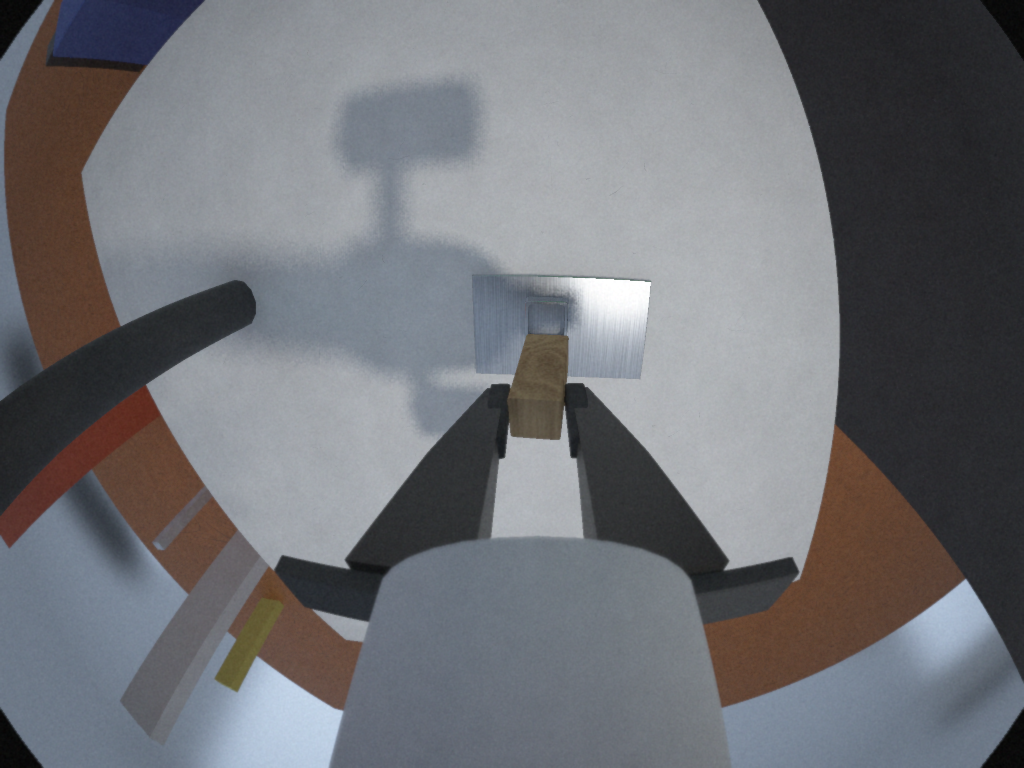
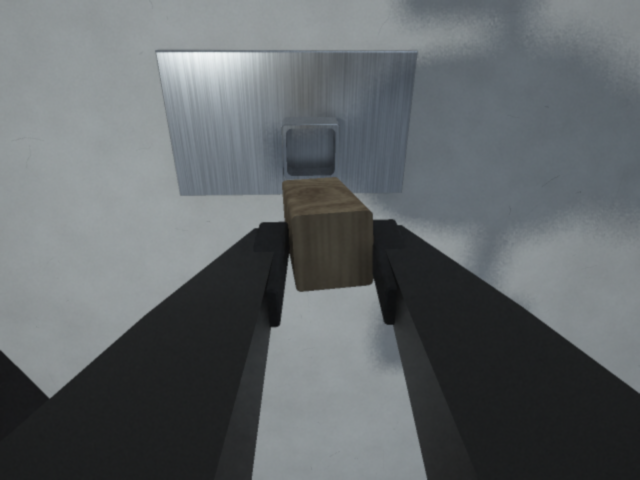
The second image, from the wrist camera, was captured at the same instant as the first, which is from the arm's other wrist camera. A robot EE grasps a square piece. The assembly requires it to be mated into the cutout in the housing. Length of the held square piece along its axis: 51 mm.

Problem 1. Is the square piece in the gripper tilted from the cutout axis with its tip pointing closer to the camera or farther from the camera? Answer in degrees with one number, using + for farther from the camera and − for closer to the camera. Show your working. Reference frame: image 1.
If it were straight, the square piece would be seen about 20° from end-on
It's seen about 33° from end-on
Its back end leans 33 - 20 = 13° farther from the camera, so its tip points closer to the camera
So: -13

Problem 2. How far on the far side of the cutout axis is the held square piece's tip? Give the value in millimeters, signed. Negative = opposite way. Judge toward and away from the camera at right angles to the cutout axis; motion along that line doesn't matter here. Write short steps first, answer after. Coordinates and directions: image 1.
Image 1: tip at (547, 352), cutout at (546, 322)
Image 2: tip at (311, 206), cutout at (310, 152)
Let g be the gap along the axis, d the offset away from image 1's camera, and s the offset to the right in image 1
s ≈ 1.4 mm
In image 1 it looks 15.6 mm out along the axis: 0.27 g + 0.96 d - 0.01 s = 15.6
In image 2 it looks 19.8 mm out along the axis: 0.32 g - 0.94 d - 0.09 s = 19.8
Solving: g = 60.3 mm, d = -0.7 mm
So: -0.7

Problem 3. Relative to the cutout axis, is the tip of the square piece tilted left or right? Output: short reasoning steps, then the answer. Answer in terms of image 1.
Tip at (547, 352)
50 mm back along its center line: (534, 418)
If it were straight, that would be at (546, 397)
The difference has a component of 10.2 px left
At about 2.52 px/mm, that's 10.2 / 2.52 = 4.0 mm
Its back end leans asin(4.0 / 50) = 5° that way, so its tip points right
So: right
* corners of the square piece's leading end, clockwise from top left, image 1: (526, 333), (568, 335), (568, 371), (527, 369)
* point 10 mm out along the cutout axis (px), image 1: (546, 326)
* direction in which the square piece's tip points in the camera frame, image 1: [0.18, -0.60, 0.78]
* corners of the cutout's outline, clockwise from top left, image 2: (285, 128), (335, 128), (334, 175), (287, 176)
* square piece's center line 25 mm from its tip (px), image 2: (320, 225)
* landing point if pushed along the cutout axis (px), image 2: (308, 154)
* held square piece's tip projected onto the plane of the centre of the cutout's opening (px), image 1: (548, 321)

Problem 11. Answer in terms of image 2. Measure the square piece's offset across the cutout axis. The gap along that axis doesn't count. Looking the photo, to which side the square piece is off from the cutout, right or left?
Left
